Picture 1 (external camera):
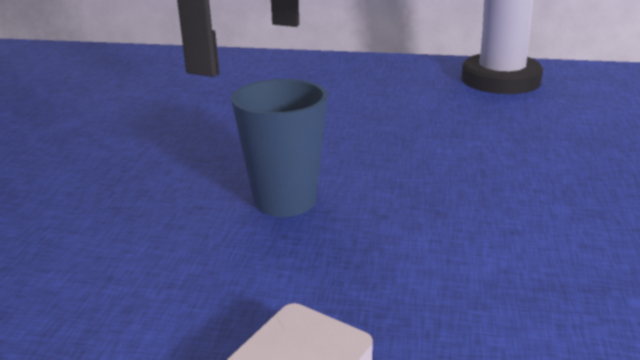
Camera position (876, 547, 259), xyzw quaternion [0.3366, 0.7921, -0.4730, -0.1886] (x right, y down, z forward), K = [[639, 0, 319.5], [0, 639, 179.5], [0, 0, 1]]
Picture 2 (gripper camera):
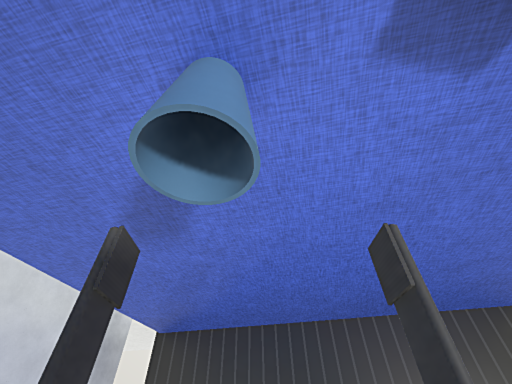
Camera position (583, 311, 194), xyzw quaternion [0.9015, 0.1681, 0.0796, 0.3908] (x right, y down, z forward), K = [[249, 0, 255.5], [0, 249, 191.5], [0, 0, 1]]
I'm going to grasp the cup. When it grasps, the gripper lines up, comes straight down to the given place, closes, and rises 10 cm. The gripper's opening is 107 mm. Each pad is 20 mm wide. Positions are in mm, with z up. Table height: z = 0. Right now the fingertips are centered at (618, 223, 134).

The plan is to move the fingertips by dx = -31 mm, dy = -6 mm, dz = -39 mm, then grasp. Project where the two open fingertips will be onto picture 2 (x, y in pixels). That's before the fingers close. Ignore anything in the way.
(95, 171) and (296, 169)

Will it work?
No

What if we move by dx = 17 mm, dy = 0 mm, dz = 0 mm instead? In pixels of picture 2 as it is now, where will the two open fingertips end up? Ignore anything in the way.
(173, 245) and (404, 243)

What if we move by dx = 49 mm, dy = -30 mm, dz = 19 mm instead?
(218, 317) and (421, 314)
